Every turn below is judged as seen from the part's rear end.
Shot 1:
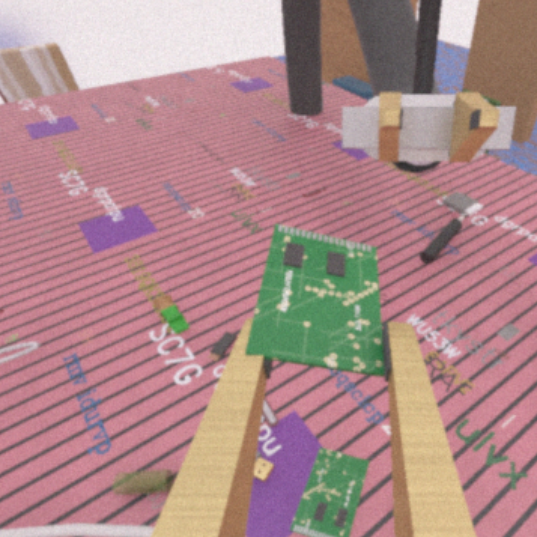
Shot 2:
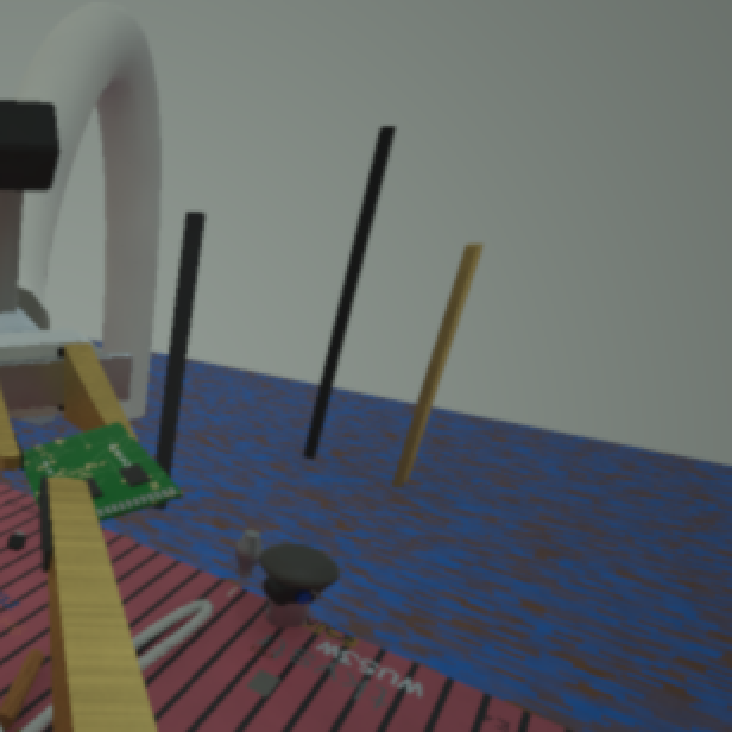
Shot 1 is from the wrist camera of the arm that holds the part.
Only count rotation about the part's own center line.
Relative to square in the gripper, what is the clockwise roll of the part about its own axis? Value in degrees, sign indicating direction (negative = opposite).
12
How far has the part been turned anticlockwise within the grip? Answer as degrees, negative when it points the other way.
-12
